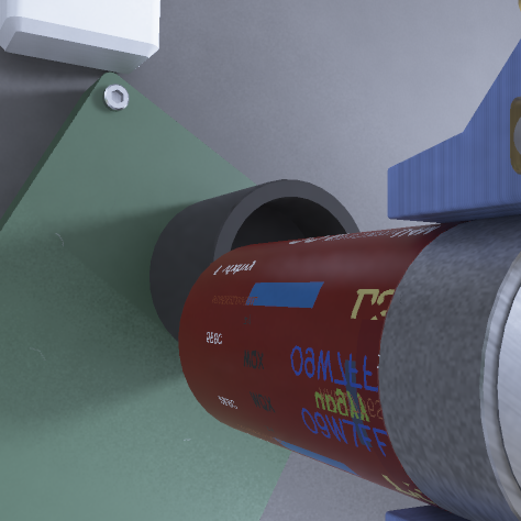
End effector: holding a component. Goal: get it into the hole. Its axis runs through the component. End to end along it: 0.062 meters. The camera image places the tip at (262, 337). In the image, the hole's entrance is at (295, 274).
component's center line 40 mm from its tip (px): (437, 359)
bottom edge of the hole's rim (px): (295, 352)
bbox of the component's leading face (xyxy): [177, 244, 337, 431]
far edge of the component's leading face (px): (337, 336)
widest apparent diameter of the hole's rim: 156 px
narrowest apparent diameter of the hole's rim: 129 px
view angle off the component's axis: 32.2 degrees
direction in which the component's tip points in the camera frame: [-0.41, 0.03, 0.91]
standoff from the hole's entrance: 18 mm
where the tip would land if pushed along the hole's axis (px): (213, 332)
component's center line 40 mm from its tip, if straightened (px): (438, 355)
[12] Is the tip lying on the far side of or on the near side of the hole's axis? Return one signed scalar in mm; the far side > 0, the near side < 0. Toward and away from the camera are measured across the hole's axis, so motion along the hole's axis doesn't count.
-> -20
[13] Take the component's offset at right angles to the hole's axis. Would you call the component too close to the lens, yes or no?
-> Yes
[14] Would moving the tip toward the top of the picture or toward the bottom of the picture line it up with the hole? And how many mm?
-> up, 12 mm
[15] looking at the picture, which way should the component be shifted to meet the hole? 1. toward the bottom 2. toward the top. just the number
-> 2
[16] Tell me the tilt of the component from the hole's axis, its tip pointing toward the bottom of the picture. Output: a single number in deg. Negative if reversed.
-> -0.7
